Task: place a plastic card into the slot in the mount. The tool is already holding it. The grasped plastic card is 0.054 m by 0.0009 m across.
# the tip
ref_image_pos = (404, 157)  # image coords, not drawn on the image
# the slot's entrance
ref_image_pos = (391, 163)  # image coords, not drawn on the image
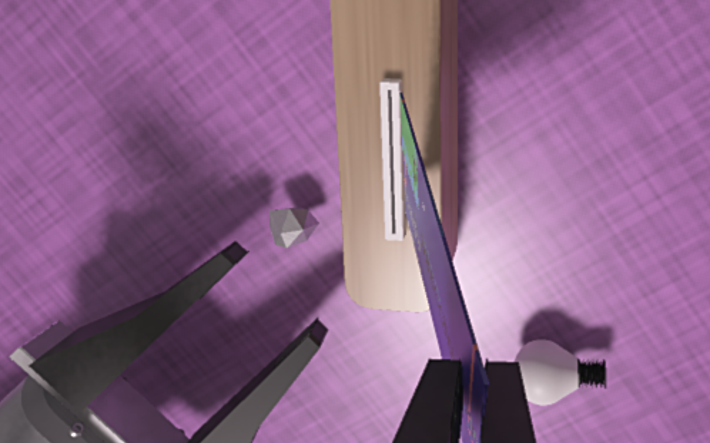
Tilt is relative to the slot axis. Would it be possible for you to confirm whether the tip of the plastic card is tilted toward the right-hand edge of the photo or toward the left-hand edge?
It is tilted toward the left-hand edge.
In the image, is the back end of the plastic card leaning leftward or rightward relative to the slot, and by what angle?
Rightward, 22.6°
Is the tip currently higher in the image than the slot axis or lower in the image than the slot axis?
Higher
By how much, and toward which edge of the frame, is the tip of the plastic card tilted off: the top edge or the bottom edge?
24.5° toward the top edge
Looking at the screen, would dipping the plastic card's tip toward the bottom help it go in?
Yes
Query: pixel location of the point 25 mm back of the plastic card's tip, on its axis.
(420, 219)
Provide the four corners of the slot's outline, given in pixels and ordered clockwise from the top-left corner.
(387, 92), (391, 92), (395, 231), (392, 231)
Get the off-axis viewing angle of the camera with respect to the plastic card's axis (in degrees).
46.4
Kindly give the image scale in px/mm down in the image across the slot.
2.7
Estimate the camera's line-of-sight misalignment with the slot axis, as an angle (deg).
26.6
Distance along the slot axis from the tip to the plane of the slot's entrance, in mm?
20 mm
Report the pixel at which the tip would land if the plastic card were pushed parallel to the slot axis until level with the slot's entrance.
(418, 137)
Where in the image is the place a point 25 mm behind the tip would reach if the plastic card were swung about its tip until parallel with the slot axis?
(381, 190)
